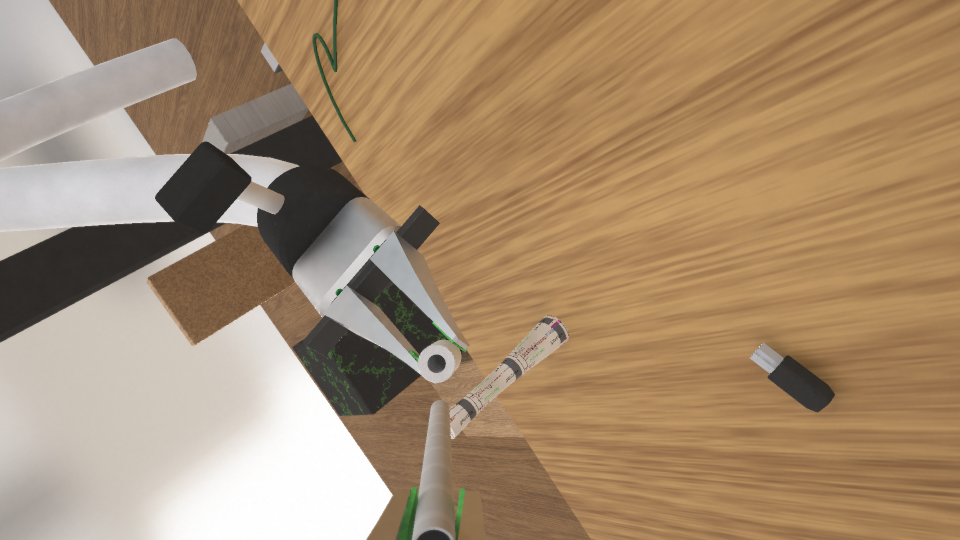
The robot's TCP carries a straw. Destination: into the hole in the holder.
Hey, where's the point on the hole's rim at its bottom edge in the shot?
(436, 373)
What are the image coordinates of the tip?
(440, 409)
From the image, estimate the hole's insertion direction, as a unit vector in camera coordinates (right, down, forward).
[0.06, 0.03, 1.00]
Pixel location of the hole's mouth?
(436, 363)
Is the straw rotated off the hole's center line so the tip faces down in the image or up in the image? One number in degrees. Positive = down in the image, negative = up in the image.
+2
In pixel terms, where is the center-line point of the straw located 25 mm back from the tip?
(439, 419)
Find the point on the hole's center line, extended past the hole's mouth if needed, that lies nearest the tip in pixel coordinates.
(428, 371)
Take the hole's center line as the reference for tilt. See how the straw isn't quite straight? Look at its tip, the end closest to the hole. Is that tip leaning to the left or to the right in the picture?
Left
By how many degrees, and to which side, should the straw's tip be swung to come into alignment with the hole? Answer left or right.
6 degrees, right
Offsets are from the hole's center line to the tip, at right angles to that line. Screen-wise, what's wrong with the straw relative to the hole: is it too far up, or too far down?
It's too far down on the screen.
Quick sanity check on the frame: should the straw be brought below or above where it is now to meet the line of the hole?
Above
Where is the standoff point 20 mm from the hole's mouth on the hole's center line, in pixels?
(430, 368)
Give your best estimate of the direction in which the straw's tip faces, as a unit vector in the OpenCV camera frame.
[-0.05, 0.06, 1.00]
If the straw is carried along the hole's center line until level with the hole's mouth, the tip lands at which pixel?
(447, 398)
